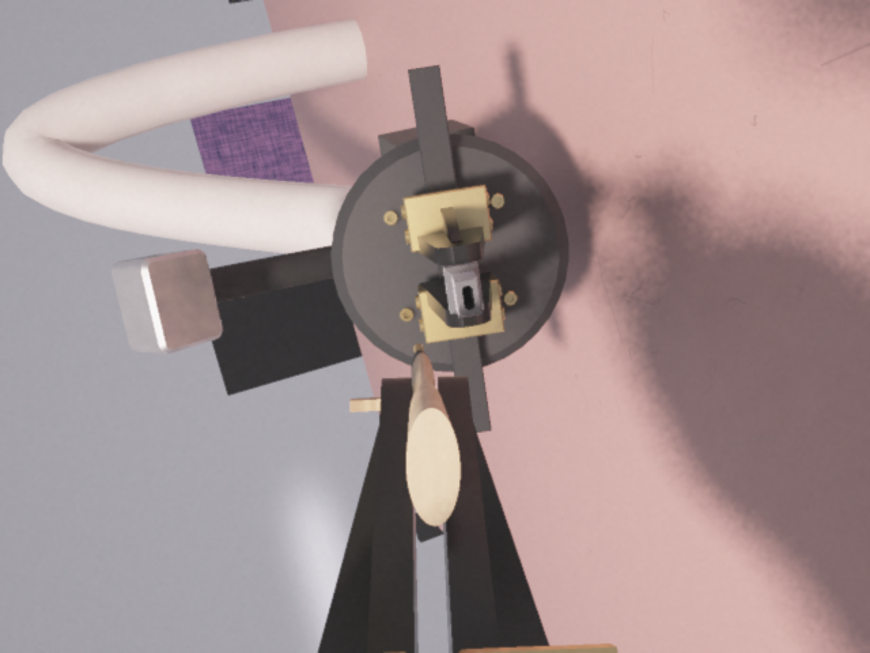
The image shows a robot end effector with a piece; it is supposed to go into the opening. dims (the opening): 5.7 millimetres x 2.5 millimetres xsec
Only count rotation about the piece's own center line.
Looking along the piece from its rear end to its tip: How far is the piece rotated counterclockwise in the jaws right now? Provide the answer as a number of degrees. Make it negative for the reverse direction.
1
